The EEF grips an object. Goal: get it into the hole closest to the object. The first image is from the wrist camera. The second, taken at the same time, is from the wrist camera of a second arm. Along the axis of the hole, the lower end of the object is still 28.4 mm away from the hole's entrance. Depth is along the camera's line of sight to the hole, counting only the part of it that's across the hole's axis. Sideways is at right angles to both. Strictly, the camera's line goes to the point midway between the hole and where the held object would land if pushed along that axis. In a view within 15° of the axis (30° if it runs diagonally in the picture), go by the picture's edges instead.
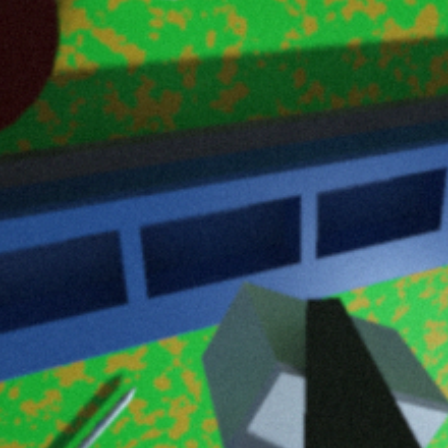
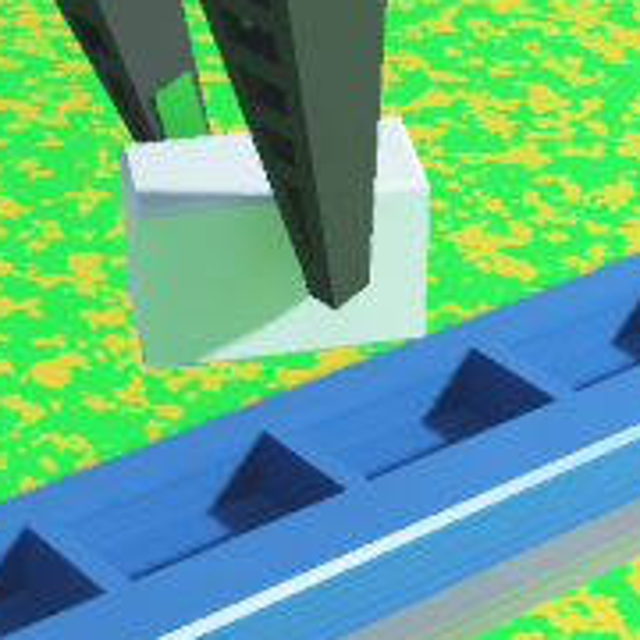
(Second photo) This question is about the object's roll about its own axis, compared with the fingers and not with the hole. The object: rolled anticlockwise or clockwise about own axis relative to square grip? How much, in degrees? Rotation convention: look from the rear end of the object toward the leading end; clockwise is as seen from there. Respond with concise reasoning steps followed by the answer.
Across its leading end, its midline runs from [144, 337] to [402, 307]
Square in the fingers, that would run from [170, 372] to [373, 274]
So it's rolled about 30° clockwise
=> Clockwise, 30 degrees

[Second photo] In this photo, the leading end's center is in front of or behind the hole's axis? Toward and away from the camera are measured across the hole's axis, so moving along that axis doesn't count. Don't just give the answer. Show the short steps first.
The second photo: leading end at [274, 322], hole at [200, 502]
The first photo: leading end at [302, 339], hole at [226, 245]
Let g be the gap along the axis, d the offset away from the second photo's camera, and s the offset to the right in the second photo
s ≈ 8.3 mm
In the second photo it looks 22.9 mm out along the axis: 0.83 g + 0.57 d - 0.01 s = 22.9
In the first photo it looks 2.7 mm across the axis (right is positive): 0.91 d + 0.42 s = 2.7
Solving: g = 28.3 mm, d = -0.9 mm
=> In front

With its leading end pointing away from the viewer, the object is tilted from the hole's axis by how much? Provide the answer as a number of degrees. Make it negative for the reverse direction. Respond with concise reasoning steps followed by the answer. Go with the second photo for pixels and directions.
Leading end at [274, 322]
10 mm back along its center line: [272, 252]
If it were straight, that would be at [278, 250]
The difference has a component of 2.6 px toward the viewer
At about 3.92 px/mm, that's 2.6 / 3.92 = 0.7 mm
Its rear end leans asin(0.7 / 10) = 4° that way, so its leading end points away from the viewer
=> 4

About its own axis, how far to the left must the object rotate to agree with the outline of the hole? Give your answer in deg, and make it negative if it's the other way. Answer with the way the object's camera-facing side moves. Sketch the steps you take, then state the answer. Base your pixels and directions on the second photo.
Across its leading end, its midline runs from [144, 337] to [402, 307]
Matched to the hole, that would run from [170, 372] to [373, 274]
So it's rolled about 30° to the left
=> -30
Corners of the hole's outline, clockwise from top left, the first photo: [138, 225], [301, 194], [300, 263], [147, 299]
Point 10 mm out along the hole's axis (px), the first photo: [240, 268]
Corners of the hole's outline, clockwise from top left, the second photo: [50, 514], [263, 429], [347, 490], [132, 582]
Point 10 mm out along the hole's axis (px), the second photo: [203, 439]
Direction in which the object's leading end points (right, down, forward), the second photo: [0.04, 0.71, 0.71]
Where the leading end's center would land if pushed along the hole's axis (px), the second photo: [262, 509]
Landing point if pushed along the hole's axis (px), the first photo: [251, 263]
